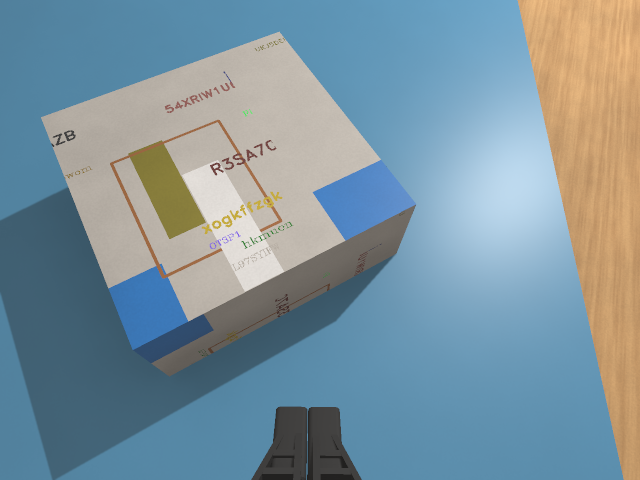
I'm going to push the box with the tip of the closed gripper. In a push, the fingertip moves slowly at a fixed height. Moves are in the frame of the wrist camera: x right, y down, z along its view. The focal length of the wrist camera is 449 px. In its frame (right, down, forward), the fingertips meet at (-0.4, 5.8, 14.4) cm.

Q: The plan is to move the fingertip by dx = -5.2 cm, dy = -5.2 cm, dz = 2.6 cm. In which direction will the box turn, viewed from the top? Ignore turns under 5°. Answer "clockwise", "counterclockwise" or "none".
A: clockwise

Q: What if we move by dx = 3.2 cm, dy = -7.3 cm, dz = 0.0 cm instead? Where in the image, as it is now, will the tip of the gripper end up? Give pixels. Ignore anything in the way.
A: (406, 194)

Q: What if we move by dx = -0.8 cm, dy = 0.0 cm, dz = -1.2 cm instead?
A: (280, 435)
